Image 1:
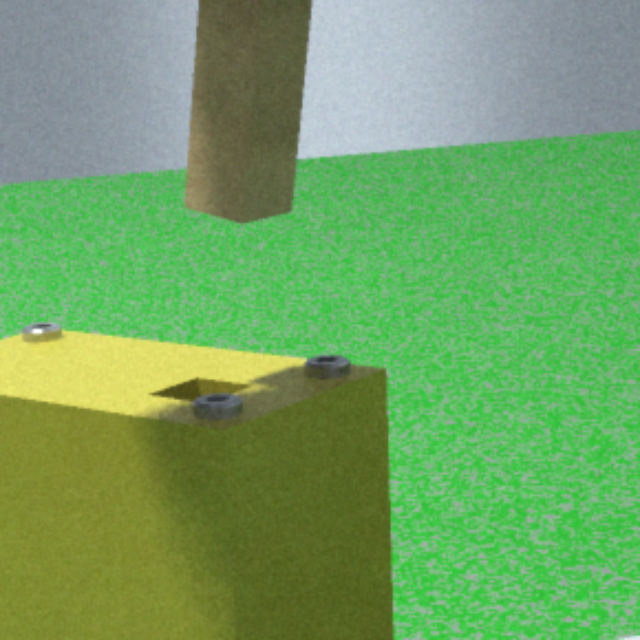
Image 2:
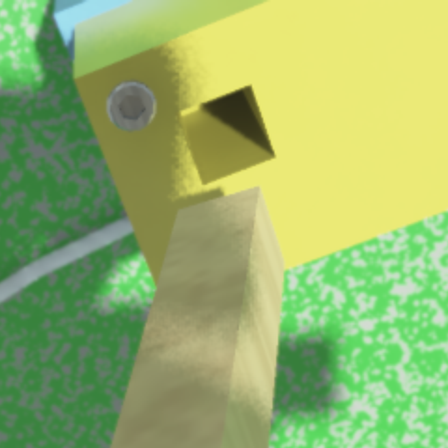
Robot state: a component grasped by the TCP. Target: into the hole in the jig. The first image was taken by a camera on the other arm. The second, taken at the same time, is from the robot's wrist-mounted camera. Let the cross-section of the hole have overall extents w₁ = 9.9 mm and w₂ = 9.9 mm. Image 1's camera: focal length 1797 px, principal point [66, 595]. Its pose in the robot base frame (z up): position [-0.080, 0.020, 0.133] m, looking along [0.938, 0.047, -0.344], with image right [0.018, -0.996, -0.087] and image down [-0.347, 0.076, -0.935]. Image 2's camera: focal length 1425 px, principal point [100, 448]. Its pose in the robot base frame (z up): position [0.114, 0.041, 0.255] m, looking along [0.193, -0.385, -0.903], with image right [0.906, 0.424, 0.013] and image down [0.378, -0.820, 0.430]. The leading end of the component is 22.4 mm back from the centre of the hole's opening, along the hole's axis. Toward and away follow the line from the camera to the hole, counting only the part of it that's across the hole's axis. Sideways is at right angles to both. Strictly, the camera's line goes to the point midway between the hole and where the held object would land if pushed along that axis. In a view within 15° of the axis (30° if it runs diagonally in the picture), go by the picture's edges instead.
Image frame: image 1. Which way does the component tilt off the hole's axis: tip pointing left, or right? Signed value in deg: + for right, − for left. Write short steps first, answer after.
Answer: Tip at [237, 209]
20 mm back along its center line: [251, 46]
If it were straight, that would be at [229, 44]
The difference has a component of 22.3 px right
At about 8.29 px/mm, that's 22.3 / 8.29 = 2.7 mm
Its back end leans asin(2.7 / 20) = 8° that way, so its tip points left
Final answer: -8
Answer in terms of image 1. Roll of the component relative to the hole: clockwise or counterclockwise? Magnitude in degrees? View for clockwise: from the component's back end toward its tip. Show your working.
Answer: Across its tip, its midline runs from [209, 201] to [267, 217]
Matched to the hole, that would run from [208, 201] to [267, 217]
So it's rolled about 1° clockwise
Final answer: clockwise, 1 deg
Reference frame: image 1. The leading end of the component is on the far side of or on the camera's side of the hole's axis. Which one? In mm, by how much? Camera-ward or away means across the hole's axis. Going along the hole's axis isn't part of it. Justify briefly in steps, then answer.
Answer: Image 1: tip at [237, 209], hole at [200, 390]
Image 2: tip at [231, 236], hole at [226, 135]
Let g be the gap along the axis, d the offset away from image 1's camera, and s the offset to the right in image 1
s ≈ 6.1 mm
In image 1 it looks 22.2 mm out along the axis: 0.97 g + 0.24 d = 22.2
In image 2 it looks 10.6 mm out along the axis: 0.25 g + 0.76 d + 0.6 s = 10.6
Solving: g = 22.5 mm, d = 1.7 mm
Final answer: far side, 1.7 mm
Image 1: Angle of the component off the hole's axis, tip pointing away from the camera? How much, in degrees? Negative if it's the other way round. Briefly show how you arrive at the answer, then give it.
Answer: If it were straight, the component would be seen about 82° from end-on
It's seen about 76° from end-on
Its back end leans 82 - 76 = 6° towards the camera, so its tip points away from the camera
Final answer: +6
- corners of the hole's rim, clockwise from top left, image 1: [146, 394], [196, 377], [254, 385], [205, 403]
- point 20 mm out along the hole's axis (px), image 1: [191, 235]
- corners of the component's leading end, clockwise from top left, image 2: [178, 209], [259, 185], [284, 262], [204, 285]
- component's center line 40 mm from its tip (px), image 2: [202, 397]
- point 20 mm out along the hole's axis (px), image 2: [242, 176]
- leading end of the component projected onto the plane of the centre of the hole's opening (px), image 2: [215, 184]
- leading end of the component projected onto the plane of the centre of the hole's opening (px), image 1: [247, 383]
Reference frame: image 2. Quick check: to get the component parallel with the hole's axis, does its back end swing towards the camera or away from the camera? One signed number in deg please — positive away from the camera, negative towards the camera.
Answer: 0
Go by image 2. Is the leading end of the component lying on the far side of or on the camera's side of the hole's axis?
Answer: far side
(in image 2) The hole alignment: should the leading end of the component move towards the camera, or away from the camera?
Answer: towards
